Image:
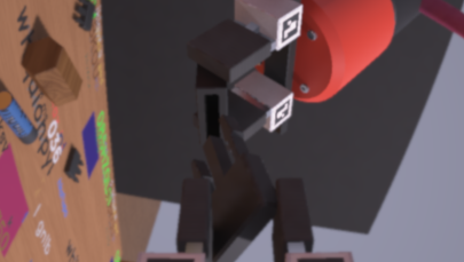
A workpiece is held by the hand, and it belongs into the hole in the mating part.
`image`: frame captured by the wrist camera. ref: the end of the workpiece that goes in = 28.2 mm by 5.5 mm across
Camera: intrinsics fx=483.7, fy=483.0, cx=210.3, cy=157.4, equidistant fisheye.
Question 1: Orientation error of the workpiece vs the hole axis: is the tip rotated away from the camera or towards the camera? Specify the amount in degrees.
Away, 5°

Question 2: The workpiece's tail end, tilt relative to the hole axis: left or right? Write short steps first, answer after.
Tip at (212, 141)
30 mm back along its center line: (234, 203)
If it were straight, that would be at (209, 210)
The difference has a component of 23.9 px right
At about 3.07 px/mm, that's 23.9 / 3.07 = 7.8 mm
Its tail end leans asin(7.8 / 30) = 15° that way, so its tip points left
=> Right

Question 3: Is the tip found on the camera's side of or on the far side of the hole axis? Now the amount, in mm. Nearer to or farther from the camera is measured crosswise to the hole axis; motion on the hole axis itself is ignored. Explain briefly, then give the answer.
Tip at (212, 141), hole at (212, 118)
Gap along the axis ≈ 29.2 mm
Pushed straight in, it lands at (213, 87)
Its miss has a component of 30.7 px towards the camera
Scale that way ≈ 1.7 px/mm
Offset = 30.7 / 1.7 = 18.1 mm
=> Camera's side, 18.1 mm

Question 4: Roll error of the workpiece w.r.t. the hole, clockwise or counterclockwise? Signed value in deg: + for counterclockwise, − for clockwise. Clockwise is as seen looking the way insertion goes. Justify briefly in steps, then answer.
Across its tip, its midline runs from (205, 140) to (218, 143)
Matched to the hole, that would run from (204, 143) to (219, 140)
So it's rolled about 31° clockwise
=> -31

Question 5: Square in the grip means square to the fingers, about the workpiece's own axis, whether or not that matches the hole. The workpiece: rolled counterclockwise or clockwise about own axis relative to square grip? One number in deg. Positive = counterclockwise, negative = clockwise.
-30

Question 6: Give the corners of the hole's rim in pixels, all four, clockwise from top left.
(203, 94), (219, 94), (220, 140), (206, 140)

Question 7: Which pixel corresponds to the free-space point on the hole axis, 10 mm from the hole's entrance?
(211, 135)

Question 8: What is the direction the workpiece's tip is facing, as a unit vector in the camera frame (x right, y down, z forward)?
[-0.24, -0.70, 0.68]

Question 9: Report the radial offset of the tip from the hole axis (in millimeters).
18.1 mm
